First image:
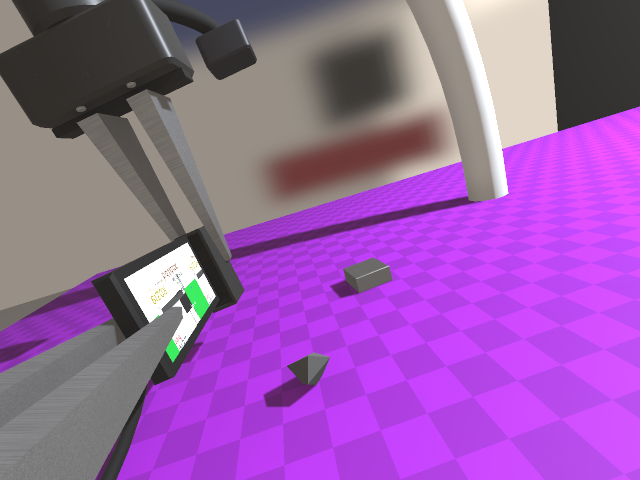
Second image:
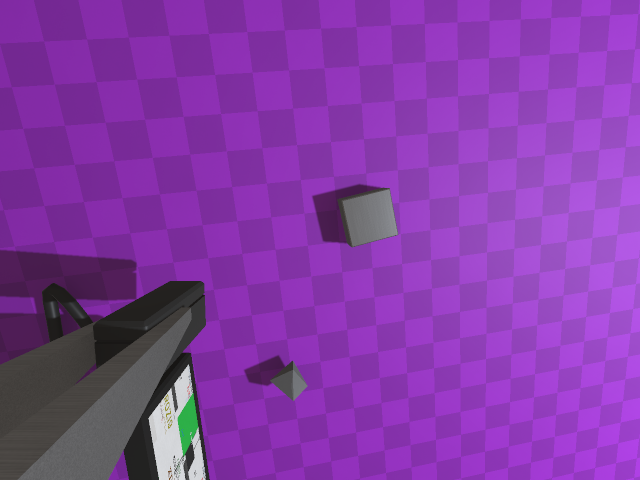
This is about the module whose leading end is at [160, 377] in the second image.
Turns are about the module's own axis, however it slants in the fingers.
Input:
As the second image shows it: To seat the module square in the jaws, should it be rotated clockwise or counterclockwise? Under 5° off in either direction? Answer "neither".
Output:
Counterclockwise
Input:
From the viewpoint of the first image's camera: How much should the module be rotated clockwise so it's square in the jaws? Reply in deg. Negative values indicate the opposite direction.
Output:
22.7
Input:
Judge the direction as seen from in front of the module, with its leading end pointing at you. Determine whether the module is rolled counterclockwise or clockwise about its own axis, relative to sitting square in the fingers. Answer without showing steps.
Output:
Clockwise
